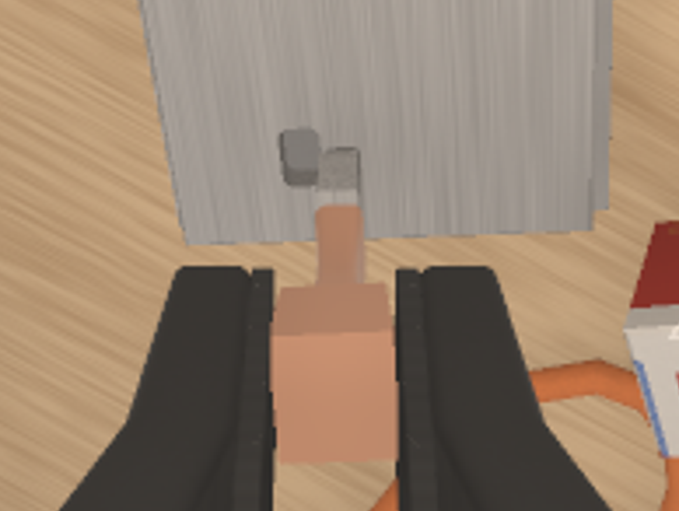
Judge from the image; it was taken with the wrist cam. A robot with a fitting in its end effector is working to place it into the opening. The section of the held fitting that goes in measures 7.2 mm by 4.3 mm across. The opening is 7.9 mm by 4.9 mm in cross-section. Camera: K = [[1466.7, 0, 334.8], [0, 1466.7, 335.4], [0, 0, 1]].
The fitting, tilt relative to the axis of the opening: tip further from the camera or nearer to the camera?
further

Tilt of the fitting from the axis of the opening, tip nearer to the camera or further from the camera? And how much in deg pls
8° further

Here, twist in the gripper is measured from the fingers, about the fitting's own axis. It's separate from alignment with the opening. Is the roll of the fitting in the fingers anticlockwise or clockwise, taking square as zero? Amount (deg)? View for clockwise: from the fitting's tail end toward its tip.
4° anticlockwise

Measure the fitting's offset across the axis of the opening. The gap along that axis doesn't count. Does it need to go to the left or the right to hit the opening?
left

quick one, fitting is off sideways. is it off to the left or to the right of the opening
to the right

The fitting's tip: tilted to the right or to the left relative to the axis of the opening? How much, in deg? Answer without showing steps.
2° left
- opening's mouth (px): (301, 158)
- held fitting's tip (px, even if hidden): (343, 173)
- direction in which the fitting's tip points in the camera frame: [0.02, -0.50, 0.87]
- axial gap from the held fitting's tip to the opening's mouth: 0.0036 m
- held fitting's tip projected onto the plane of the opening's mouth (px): (345, 157)
